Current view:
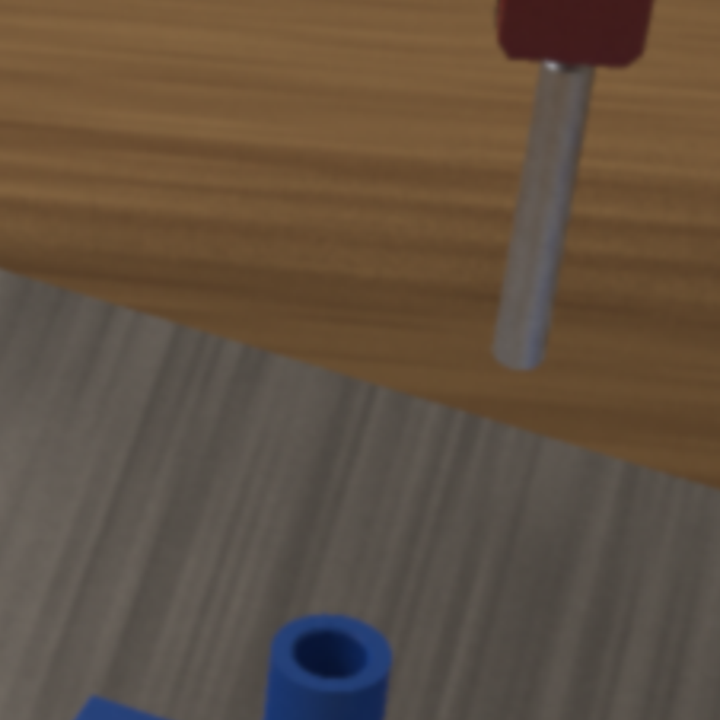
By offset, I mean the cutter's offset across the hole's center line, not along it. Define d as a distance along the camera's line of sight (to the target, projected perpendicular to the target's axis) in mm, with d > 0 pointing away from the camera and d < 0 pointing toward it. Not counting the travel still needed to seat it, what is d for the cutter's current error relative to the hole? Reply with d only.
2.2
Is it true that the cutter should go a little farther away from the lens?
No
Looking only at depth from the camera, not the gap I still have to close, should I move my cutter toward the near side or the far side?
Toward the near side.
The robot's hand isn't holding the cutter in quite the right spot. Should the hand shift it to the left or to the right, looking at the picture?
It should shift it to the left.
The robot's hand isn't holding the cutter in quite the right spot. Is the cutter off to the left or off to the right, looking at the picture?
It's off to the right.
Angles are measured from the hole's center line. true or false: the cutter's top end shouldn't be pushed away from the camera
false
